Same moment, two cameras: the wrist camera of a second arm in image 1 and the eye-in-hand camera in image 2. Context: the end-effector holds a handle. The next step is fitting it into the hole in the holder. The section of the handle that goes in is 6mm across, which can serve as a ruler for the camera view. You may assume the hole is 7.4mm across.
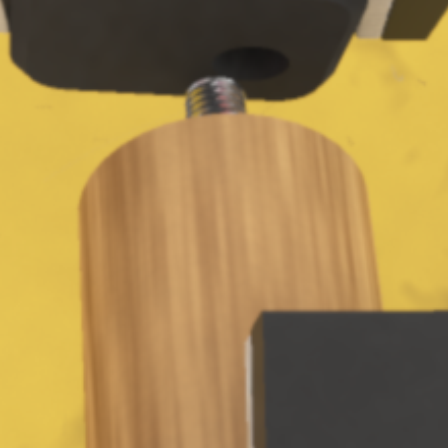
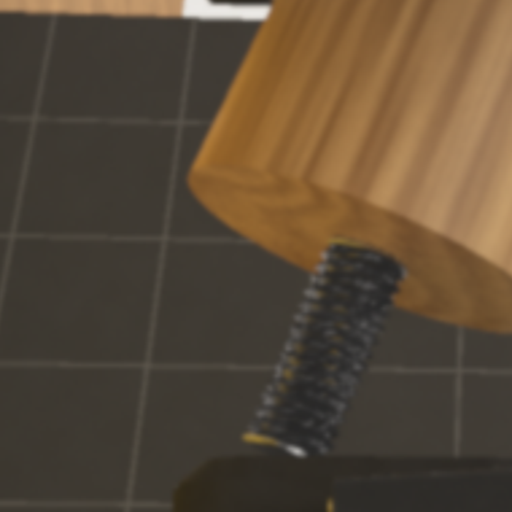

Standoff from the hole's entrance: 1.8 mm
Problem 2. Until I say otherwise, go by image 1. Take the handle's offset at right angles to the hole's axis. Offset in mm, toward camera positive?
-3.4 mm
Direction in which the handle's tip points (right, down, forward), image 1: [-0.09, -0.77, 0.63]
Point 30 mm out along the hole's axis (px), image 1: (257, 371)
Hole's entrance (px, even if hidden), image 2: (338, 475)
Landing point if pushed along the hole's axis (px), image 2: (282, 482)
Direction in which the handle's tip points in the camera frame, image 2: [-0.34, 0.89, -0.29]
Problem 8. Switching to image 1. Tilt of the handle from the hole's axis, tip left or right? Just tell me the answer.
Left
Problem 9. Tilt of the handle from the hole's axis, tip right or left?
Left
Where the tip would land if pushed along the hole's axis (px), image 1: (214, 79)
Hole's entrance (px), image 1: (250, 64)
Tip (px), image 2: (283, 455)
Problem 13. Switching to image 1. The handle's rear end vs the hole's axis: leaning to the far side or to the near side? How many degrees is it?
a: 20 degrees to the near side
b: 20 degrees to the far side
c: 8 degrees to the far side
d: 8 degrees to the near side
a
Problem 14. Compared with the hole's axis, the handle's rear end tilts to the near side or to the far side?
Near side
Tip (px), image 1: (214, 96)
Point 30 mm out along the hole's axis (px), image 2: (356, 42)
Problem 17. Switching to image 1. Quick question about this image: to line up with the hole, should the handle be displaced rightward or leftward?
It should be displaced rightward.
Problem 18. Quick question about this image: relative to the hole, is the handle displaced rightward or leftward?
It's displaced leftward.
